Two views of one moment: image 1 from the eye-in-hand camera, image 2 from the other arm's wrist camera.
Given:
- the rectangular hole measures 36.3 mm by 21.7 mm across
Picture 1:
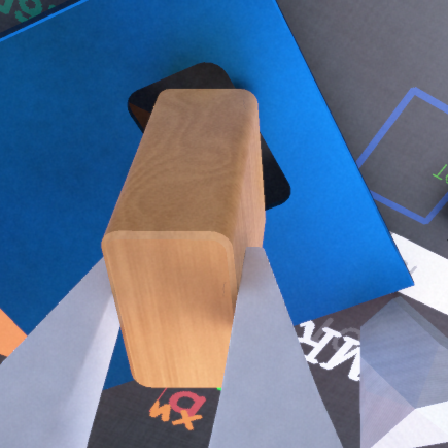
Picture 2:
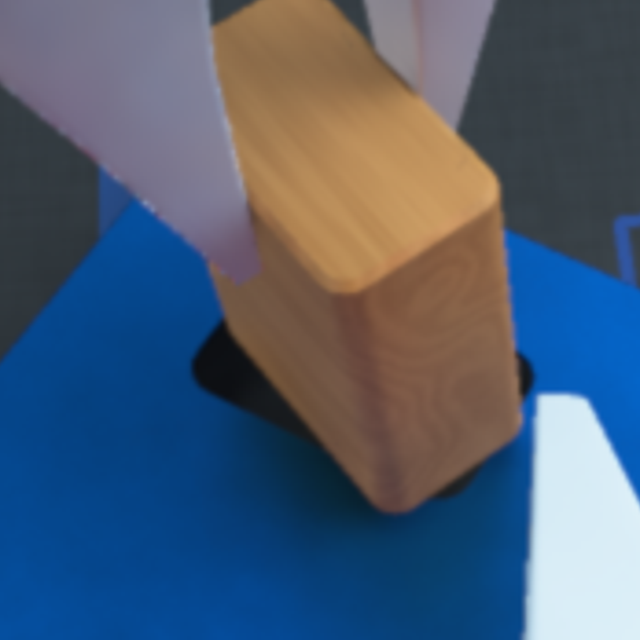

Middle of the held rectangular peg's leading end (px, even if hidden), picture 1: (214, 161)
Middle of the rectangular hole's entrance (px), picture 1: (212, 150)
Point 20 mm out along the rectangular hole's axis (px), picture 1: (202, 207)
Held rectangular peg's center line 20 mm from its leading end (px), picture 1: (201, 220)
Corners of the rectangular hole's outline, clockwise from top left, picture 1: (118, 98), (216, 55), (297, 198), (209, 231)
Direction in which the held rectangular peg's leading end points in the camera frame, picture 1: [0.01, -0.62, 0.78]
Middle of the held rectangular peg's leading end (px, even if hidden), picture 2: (373, 373)
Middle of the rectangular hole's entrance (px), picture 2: (362, 371)
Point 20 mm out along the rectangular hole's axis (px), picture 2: (346, 273)
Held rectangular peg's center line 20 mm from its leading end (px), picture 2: (352, 278)
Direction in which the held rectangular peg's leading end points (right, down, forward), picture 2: [0.02, 0.49, 0.87]
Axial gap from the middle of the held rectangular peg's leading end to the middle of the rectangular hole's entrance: 1 mm
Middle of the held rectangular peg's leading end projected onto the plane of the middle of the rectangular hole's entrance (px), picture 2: (374, 379)
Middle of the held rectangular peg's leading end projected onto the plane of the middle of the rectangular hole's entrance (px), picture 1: (215, 158)

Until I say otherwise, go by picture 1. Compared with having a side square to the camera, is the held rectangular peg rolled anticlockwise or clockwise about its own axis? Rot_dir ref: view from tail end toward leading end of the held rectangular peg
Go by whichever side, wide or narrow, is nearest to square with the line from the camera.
Anticlockwise

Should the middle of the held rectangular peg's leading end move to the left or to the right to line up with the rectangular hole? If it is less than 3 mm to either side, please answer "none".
none

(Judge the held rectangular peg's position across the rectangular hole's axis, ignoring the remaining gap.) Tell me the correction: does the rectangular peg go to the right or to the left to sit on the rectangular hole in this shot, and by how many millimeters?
To the left, 1 millimeter

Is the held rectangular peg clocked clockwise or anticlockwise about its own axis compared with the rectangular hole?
Clockwise

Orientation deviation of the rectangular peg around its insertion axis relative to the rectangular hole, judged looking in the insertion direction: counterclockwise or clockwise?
clockwise

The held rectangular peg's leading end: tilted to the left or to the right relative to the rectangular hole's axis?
Right

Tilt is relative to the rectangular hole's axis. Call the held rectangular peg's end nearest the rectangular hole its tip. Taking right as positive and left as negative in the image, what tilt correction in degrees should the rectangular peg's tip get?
-2.1°

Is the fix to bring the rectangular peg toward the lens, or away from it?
Toward the lens, 2 mm.

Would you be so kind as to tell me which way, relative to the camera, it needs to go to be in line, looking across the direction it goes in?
Toward the camera

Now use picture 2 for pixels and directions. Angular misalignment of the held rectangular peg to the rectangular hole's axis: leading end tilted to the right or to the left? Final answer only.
Right

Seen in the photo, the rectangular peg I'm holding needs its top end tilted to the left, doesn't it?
No
